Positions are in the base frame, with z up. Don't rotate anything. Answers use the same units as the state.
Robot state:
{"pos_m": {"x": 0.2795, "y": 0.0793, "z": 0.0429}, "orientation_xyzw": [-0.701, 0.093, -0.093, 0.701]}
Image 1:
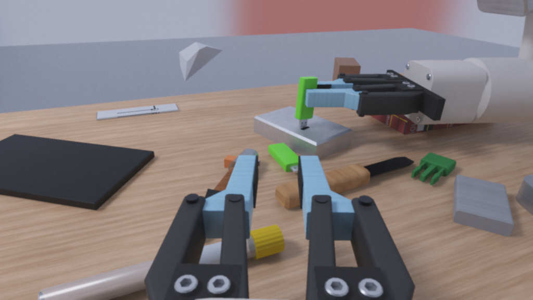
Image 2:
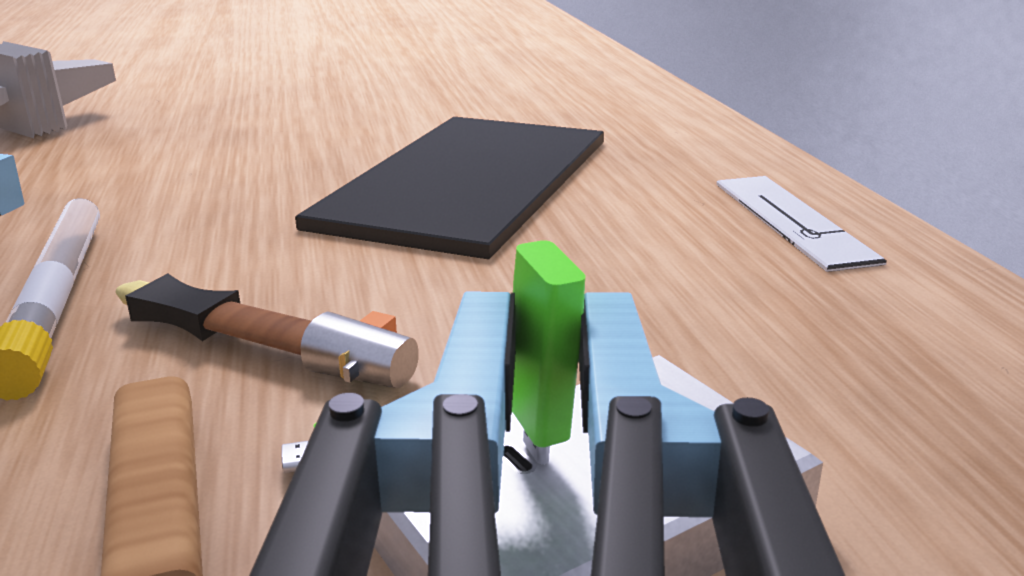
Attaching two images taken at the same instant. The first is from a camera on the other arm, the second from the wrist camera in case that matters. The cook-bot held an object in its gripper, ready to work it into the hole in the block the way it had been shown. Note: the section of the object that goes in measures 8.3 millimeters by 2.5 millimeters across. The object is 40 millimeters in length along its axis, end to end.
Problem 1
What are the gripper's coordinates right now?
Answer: {"x": 0.2795, "y": 0.0793, "z": 0.0429}
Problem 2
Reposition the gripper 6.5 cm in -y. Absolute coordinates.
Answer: {"x": 0.2795, "y": 0.0143, "z": 0.0429}
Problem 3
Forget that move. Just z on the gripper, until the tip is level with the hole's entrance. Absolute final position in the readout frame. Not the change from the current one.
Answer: {"x": 0.2795, "y": 0.0793, "z": 0.0424}
